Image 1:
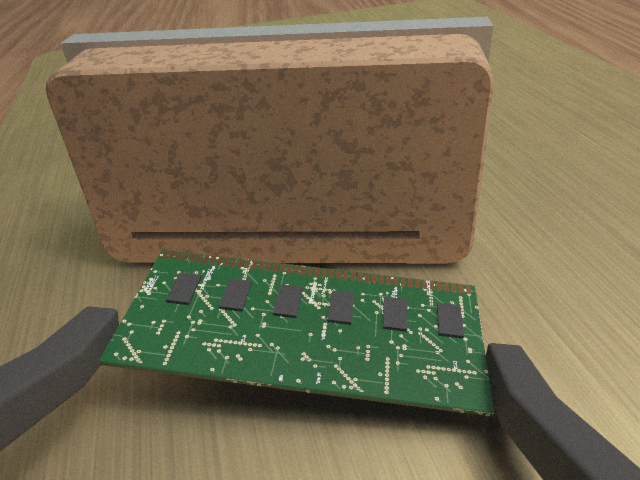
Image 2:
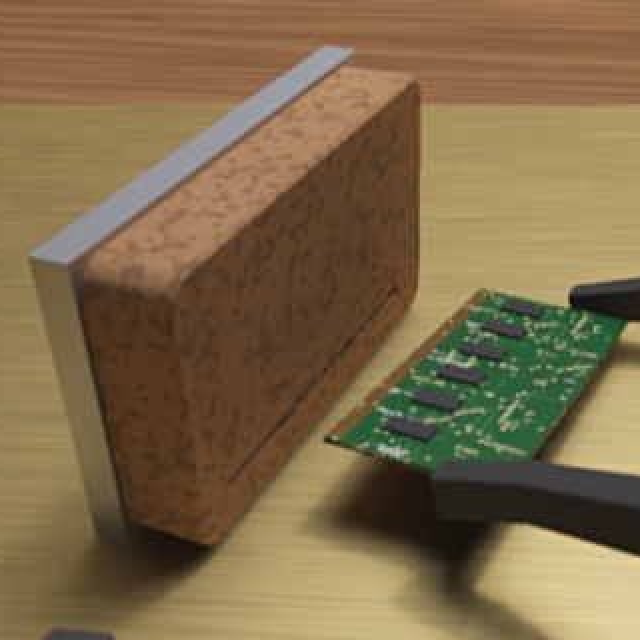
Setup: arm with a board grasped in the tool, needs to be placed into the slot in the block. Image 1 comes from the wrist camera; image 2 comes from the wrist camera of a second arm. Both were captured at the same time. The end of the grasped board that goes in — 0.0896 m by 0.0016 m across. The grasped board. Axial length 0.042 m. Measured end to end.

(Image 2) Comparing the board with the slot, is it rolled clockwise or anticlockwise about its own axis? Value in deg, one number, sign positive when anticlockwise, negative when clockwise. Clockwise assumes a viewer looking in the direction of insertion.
-6.2
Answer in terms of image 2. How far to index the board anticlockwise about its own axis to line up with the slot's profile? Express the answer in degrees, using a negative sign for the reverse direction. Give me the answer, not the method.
6.2
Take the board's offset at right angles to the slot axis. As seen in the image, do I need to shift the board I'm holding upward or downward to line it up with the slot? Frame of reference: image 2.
downward
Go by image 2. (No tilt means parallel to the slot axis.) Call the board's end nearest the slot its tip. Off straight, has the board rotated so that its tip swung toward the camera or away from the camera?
Away from the camera
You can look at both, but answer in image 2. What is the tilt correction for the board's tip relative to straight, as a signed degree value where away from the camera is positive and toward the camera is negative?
-2.0°
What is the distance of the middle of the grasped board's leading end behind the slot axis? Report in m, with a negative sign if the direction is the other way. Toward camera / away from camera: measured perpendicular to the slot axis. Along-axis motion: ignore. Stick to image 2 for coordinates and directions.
0.012
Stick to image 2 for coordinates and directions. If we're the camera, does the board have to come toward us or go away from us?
toward us
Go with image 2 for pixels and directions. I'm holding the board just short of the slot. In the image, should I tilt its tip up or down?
Down
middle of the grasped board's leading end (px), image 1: (315, 268)
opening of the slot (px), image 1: (271, 235)
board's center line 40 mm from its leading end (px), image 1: (292, 381)
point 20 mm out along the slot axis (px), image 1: (261, 277)
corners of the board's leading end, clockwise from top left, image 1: (169, 250), (466, 284), (465, 288), (170, 254)
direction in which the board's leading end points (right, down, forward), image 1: [0.12, -0.60, 0.79]
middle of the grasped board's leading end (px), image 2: (410, 355)
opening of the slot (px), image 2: (323, 374)
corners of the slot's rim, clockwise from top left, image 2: (396, 284), (396, 294), (232, 487), (230, 476)
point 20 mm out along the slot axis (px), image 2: (399, 392)
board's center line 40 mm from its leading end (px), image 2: (566, 395)
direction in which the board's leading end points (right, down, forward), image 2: [-0.88, -0.28, 0.38]
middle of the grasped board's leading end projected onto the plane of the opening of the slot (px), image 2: (350, 342)
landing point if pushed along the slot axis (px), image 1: (320, 234)
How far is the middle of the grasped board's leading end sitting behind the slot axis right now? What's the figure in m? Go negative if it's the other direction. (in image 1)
-0.004
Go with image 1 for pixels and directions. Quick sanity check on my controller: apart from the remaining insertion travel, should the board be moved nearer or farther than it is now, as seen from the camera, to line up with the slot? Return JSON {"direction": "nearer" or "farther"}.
{"direction": "farther"}
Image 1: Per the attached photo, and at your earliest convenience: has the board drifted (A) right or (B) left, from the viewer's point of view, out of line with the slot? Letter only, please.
A
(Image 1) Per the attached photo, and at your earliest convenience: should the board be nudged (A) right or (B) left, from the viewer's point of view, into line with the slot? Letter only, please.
B
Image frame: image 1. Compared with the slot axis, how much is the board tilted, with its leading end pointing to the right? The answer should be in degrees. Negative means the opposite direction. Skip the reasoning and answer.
2.4
